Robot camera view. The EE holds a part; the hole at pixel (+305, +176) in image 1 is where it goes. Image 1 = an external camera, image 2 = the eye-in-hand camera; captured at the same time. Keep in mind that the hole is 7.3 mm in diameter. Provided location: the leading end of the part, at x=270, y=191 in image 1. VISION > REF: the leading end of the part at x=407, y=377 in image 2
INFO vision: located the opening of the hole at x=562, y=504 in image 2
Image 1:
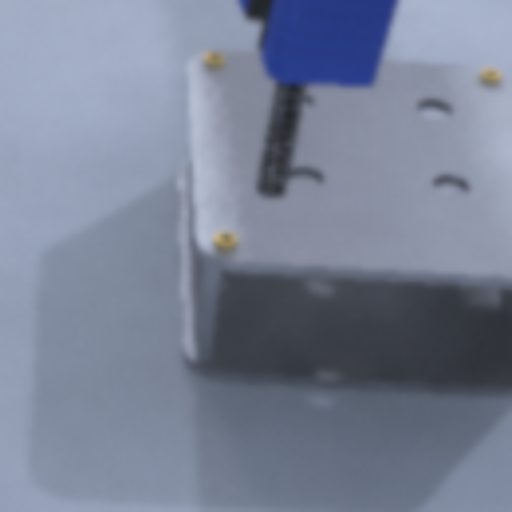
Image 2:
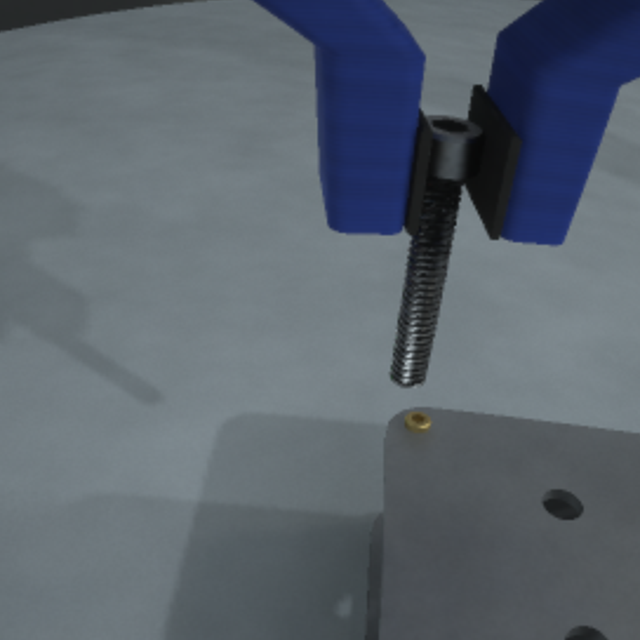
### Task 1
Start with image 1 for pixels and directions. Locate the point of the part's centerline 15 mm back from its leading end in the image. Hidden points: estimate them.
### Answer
x=284, y=119
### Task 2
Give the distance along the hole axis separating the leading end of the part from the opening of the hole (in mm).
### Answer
15
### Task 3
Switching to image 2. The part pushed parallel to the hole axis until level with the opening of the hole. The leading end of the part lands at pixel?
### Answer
x=396, y=446
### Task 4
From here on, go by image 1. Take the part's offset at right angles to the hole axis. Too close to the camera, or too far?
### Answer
Too close.
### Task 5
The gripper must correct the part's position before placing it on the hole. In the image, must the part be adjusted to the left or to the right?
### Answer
To the right
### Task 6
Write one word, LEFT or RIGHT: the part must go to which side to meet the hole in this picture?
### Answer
RIGHT
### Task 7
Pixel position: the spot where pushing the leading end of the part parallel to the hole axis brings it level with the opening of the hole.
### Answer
x=262, y=257
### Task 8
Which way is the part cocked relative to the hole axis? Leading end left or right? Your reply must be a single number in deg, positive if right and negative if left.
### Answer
-4
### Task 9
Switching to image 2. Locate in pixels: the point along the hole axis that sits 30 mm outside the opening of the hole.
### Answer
x=616, y=354
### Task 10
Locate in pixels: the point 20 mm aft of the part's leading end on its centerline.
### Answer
x=426, y=270
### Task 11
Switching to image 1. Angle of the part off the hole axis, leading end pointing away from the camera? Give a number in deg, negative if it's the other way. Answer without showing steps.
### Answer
-1
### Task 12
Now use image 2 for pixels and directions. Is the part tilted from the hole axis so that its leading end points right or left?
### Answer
left
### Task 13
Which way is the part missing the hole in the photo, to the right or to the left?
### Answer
It's missing it to the left.
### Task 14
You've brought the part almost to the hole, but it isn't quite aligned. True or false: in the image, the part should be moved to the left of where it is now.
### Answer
False
